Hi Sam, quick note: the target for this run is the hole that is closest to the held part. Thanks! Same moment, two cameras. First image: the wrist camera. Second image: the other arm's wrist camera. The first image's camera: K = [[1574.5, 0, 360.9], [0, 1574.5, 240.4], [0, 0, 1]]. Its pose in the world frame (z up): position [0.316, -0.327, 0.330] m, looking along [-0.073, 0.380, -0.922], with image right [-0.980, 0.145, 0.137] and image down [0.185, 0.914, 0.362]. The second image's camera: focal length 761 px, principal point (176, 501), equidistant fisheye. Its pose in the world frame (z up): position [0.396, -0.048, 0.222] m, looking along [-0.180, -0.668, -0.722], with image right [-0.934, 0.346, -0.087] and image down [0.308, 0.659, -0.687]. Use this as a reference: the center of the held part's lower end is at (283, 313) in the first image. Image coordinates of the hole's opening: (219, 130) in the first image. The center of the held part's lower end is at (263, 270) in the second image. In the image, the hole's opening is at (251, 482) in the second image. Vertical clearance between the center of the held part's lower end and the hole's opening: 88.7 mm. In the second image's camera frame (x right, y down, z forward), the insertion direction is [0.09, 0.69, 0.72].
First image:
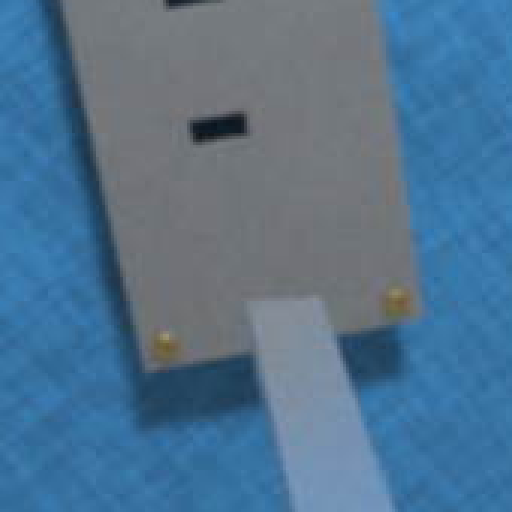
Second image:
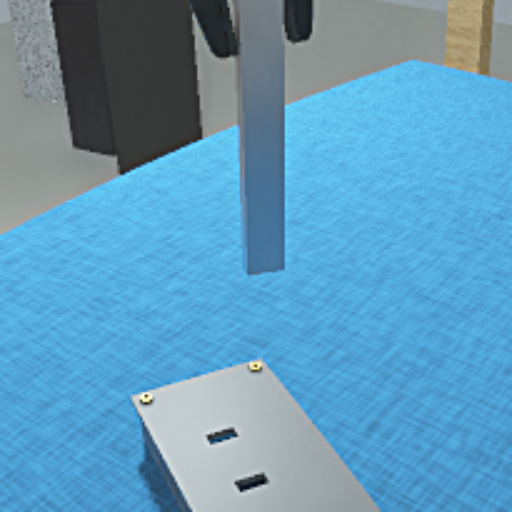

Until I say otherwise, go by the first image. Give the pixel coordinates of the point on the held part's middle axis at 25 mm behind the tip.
(303, 385)

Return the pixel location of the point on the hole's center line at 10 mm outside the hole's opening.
(221, 145)

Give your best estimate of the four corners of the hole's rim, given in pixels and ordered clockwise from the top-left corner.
(188, 122), (244, 112), (249, 138), (193, 148)

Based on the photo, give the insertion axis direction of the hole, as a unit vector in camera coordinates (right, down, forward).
[-0.14, -0.36, 0.92]

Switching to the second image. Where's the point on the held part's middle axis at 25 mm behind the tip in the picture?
(262, 192)

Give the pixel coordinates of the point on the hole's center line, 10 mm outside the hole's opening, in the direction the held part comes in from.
(251, 462)

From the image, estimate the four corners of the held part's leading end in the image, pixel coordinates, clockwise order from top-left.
(245, 269), (277, 265), (281, 271), (248, 275)

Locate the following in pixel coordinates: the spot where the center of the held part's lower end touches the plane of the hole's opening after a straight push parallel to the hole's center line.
(266, 482)

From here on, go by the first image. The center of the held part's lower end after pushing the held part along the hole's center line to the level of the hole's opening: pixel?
(243, 137)

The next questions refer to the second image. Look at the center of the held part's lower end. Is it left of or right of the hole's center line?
Right

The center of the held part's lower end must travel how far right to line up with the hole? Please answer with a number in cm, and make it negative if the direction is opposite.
-0.53

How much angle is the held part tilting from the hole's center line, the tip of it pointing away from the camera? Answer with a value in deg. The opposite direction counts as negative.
-0.5

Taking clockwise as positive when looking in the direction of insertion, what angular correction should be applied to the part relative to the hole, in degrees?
-8.3°

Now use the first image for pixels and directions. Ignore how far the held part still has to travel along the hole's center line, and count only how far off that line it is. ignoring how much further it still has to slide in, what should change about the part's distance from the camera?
make it closer

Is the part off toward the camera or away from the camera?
away from the camera
